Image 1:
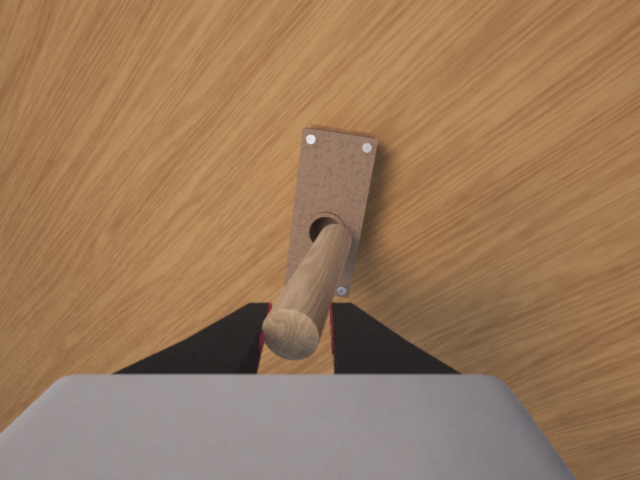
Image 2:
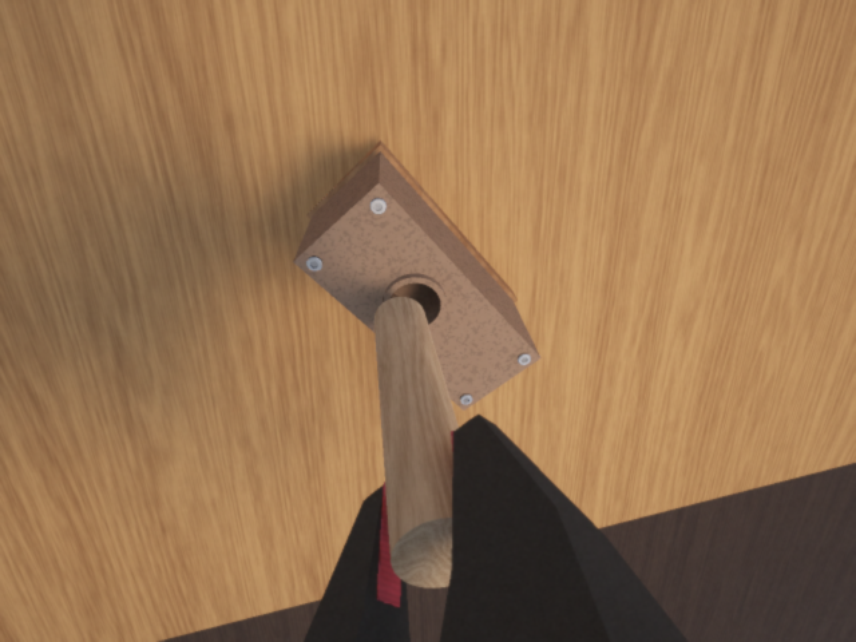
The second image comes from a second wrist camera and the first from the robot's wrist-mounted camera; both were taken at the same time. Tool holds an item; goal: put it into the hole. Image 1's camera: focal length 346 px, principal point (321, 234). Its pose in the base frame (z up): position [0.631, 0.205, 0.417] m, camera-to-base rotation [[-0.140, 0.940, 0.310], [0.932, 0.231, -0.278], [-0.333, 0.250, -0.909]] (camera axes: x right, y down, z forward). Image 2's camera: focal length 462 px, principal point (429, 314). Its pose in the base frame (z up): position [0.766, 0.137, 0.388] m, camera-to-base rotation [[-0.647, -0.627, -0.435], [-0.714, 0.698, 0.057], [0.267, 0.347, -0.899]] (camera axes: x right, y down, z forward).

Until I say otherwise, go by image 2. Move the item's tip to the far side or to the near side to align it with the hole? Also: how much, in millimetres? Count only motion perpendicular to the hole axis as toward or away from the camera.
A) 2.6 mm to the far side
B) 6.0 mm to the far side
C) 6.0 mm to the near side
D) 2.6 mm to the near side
D
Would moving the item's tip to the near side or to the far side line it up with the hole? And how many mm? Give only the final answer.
near side, 2.6 mm
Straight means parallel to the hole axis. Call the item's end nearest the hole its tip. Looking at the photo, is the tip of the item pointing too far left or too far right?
It's pointing too far left.
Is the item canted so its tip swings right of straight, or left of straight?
Left
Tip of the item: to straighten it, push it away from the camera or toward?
Toward
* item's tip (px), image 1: (335, 239)
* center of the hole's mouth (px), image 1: (325, 232)
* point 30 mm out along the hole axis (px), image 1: (321, 249)
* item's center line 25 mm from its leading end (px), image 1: (328, 254)
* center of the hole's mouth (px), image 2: (414, 306)
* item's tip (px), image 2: (400, 320)
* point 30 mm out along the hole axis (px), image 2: (419, 351)
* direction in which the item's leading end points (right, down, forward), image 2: [-0.14, -0.44, 0.89]
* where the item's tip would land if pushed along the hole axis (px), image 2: (399, 313)
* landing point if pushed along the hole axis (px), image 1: (335, 237)
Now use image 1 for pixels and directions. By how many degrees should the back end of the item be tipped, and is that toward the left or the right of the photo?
5°, toward the right.
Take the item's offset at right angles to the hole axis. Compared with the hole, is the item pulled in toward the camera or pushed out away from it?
Pushed out
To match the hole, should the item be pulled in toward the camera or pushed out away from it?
Pulled in
